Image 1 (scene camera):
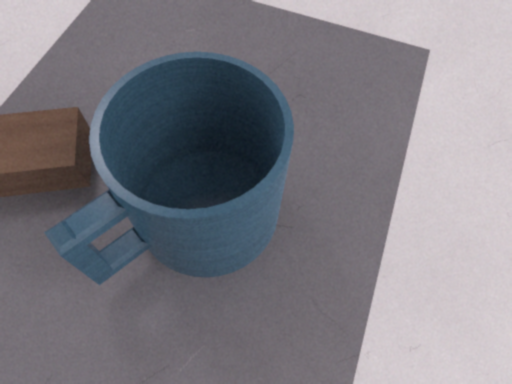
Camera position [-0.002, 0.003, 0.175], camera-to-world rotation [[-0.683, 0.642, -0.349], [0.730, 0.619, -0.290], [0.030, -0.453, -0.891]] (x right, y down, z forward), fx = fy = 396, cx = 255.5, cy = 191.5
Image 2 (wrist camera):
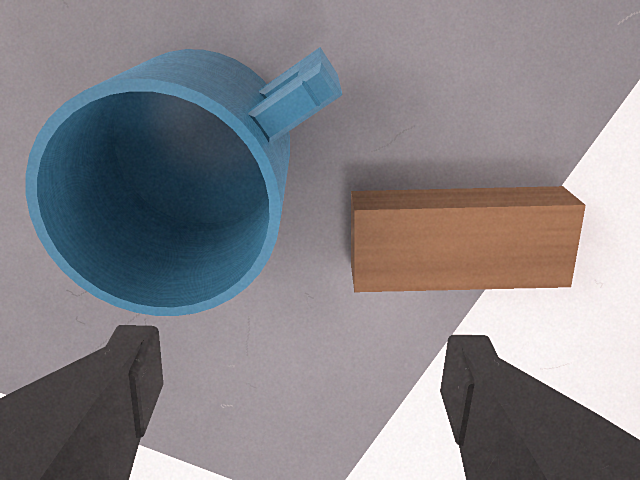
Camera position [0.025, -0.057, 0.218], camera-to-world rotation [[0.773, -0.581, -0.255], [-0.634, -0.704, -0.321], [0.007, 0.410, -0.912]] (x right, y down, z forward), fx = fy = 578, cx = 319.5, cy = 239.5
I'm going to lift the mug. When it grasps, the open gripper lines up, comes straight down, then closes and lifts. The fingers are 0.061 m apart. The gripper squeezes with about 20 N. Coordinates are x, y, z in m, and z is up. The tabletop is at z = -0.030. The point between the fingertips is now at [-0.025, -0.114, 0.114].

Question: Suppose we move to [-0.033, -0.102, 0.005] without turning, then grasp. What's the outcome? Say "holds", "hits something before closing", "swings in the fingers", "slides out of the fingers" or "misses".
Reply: holds

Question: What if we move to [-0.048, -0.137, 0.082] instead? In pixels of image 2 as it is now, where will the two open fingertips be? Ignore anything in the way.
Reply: [192, 382] and [402, 387]

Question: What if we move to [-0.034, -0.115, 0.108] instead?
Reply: [145, 362] and [409, 369]

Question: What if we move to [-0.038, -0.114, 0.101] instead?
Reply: [138, 351] and [389, 358]

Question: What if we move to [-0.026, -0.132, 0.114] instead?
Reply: [220, 409] and [488, 416]
